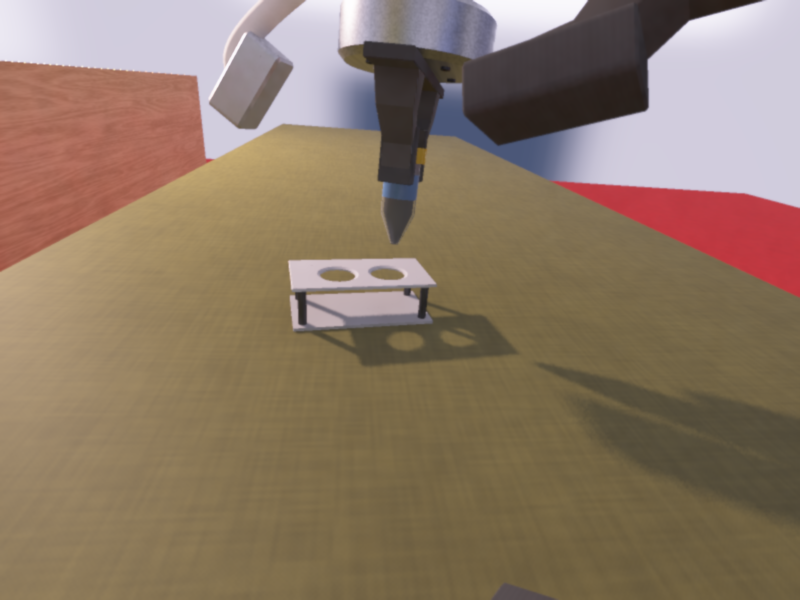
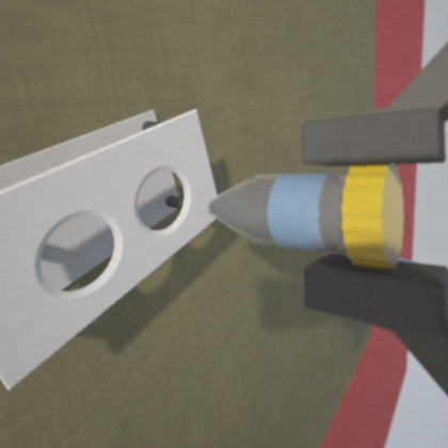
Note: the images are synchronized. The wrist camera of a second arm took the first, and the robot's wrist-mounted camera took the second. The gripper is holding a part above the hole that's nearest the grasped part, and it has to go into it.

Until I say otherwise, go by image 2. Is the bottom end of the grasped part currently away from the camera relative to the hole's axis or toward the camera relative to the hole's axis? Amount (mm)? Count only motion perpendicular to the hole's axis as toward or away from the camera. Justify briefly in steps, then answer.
Image 2: tip at [211, 206], hole at [165, 200]
Image 1: tip at [394, 243], hole at [387, 272]
Let g be the gap along the axis, d the offset away from image 2's camera, and s the offset downward in image 2
s ≈ -1.0 mm
In image 2 it looks 14.3 mm out along the axis: 0.67 g + 0.74 d = 14.3
In image 1 it looks 17.3 mm out along the axis: 0.93 g - 0.14 d - 0.33 s = 17.3
Solving: g = 18.6 mm, d = 2.5 mm
=> Away, 2.5 mm

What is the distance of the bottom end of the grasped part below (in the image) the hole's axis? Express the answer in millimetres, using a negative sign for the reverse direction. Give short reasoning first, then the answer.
Tip at [211, 206], hole at [165, 200]
Gap along the axis ≈ 18.6 mm
Pushed straight in, it lands at [171, 199]
Its miss has a component of 3.0 px up in the image
Scale that way ≈ 2.93 px/mm
Offset = 3.0 / 2.93 = 1.0 mm
=> -1.0

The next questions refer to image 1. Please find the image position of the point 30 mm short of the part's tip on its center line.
[399, 192]

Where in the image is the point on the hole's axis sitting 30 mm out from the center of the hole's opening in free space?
[391, 224]

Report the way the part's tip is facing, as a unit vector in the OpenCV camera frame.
[-0.11, 0.94, 0.33]

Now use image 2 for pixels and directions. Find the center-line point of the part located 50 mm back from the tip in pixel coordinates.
[373, 213]

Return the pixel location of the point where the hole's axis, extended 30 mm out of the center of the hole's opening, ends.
[234, 214]

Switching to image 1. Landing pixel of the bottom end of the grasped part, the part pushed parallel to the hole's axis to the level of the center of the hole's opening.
[392, 272]
